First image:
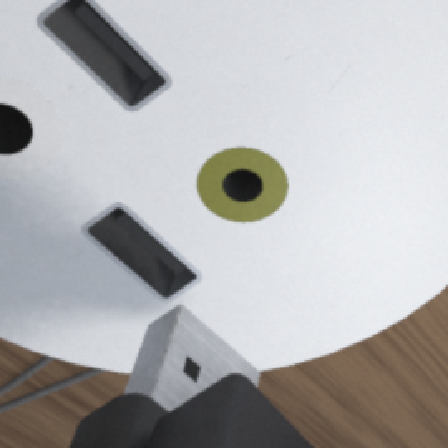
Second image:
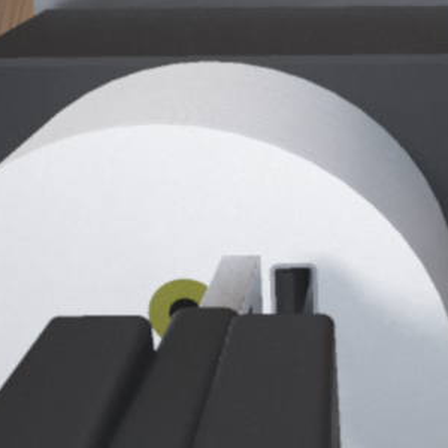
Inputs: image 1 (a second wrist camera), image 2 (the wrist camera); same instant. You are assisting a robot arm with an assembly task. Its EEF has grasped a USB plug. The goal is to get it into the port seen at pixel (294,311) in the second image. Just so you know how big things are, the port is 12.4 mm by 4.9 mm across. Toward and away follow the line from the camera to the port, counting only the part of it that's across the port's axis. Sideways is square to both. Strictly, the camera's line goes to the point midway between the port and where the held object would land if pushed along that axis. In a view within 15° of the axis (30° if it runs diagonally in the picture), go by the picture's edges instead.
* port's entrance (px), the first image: (143, 253)
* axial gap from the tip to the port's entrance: 9 mm
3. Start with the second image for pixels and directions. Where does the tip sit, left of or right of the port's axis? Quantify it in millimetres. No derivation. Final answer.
left, 6 mm
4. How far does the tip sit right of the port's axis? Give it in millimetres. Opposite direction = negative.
-6
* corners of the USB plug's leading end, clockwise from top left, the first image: (147, 324), (181, 301), (261, 371), (228, 392)
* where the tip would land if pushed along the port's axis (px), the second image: (262, 252)
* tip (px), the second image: (243, 302)
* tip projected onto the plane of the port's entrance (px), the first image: (222, 282)
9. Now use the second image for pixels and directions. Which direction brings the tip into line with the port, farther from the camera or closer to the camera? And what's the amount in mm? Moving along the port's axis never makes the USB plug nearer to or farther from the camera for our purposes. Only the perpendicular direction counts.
farther, 7 mm
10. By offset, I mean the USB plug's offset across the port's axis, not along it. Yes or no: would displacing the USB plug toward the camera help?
No
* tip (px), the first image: (205, 348)
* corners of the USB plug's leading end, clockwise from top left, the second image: (222, 253), (261, 253), (265, 349), (226, 349)
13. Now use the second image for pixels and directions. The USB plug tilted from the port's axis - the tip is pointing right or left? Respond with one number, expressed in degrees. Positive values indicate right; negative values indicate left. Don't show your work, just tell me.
0
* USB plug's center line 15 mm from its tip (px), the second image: (202, 413)
